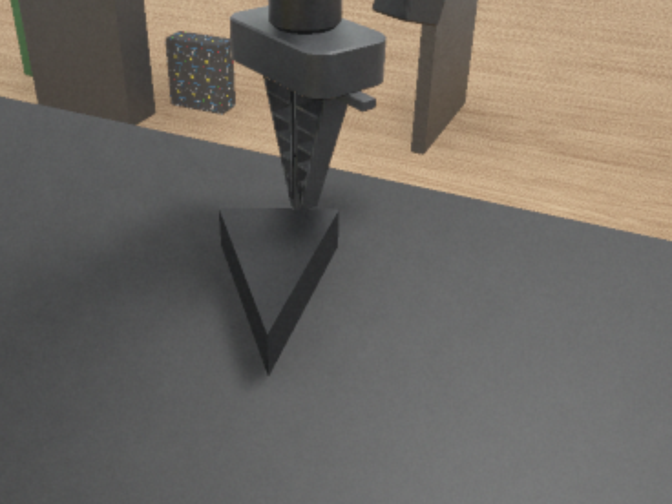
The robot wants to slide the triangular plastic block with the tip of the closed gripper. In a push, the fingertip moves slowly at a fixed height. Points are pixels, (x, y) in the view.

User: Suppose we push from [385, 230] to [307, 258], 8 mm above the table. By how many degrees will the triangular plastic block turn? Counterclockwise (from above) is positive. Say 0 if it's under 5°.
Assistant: 21
